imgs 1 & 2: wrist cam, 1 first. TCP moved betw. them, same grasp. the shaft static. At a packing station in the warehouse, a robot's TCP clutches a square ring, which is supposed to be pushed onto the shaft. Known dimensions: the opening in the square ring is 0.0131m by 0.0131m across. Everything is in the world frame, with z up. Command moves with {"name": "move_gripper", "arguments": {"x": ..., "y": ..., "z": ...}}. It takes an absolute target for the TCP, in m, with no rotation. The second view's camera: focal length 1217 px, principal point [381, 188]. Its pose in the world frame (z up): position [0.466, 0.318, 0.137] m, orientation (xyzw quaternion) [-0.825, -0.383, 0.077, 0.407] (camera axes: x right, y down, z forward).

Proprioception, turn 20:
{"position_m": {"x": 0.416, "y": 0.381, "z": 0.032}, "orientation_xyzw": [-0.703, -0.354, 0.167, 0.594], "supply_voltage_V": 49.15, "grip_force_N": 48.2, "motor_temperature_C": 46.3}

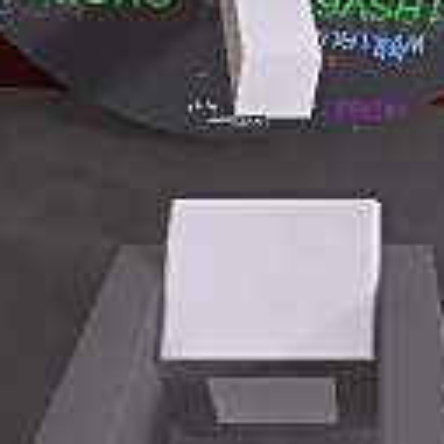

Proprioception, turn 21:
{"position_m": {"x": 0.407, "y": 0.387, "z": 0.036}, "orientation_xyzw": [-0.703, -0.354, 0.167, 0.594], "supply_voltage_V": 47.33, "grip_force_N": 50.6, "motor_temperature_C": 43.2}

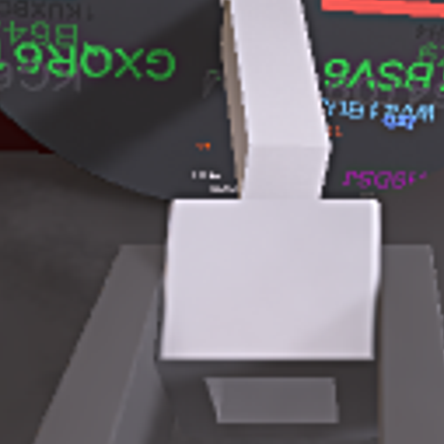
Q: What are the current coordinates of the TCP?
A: {"x": 0.407, "y": 0.387, "z": 0.036}

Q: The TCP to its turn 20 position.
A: {"name": "move_gripper", "arguments": {"x": 0.416, "y": 0.381, "z": 0.032}}

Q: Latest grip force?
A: 50.6 N
